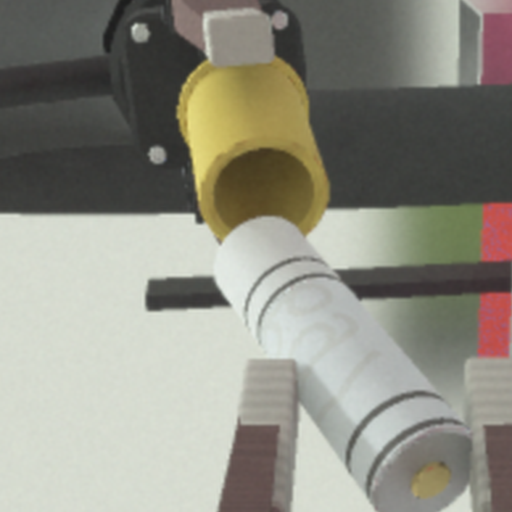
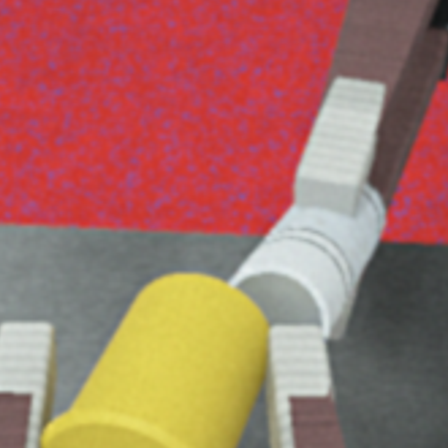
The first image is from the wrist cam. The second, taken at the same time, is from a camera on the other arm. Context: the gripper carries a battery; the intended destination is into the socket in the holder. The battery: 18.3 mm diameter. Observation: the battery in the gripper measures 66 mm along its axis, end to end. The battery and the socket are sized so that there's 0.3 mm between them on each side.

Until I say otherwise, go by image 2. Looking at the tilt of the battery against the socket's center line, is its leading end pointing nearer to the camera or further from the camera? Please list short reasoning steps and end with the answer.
Leading end at x=271, y=320
50 mm back along its center line: x=328, y=234
If it were straight, that would be at x=336, y=170
The difference has a component of 56.9 px further from the camera
At about 4.42 px/mm, that's 56.9 / 4.42 = 12.9 mm
Its rear end leans asin(12.9 / 50) = 15° that way, so its leading end points nearer to the camera
Answer: Nearer
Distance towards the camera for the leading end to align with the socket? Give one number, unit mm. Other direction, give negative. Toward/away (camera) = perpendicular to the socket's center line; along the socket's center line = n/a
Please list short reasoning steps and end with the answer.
Image 2: leading end at x=271, y=320, socket at x=201, y=335
Image 1: leading end at x=259, y=259, socket at x=264, y=197
Let g be the gap along the axis, d the offset away from image 2's camera, and s the offset to the right in image 2
s ≈ 9.2 mm
In image 2 it looks 7.1 mm out along the axis: 0.66 g - 0.75 d + 0.03 s = 7.1
In image 1 it looks -3.7 mm across the axis (right is positive): 0.99 d + 0.15 s = -3.7
Solving: g = 4.5 mm, d = -5.1 mm
Answer: -5.1
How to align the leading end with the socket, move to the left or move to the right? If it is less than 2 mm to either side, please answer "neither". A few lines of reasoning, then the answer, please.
Leading end at x=271, y=320, socket at x=201, y=335
Gap along the axis ≈ 4.5 mm
Pushed straight in, it lands at x=264, y=337
Its miss has a component of 57.5 px to the right
Scale that way ≈ 6.27 px/mm
Offset = 57.5 / 6.27 = 9.2 mm
Answer: Left
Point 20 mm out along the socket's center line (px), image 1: x=279, y=255
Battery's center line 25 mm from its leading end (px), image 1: x=315, y=331
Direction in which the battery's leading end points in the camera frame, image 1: [-0.44, -0.58, 0.68]
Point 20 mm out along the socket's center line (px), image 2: x=235, y=267
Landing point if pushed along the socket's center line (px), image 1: x=256, y=246
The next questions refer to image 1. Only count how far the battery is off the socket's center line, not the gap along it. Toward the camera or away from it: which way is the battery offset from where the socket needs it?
Away
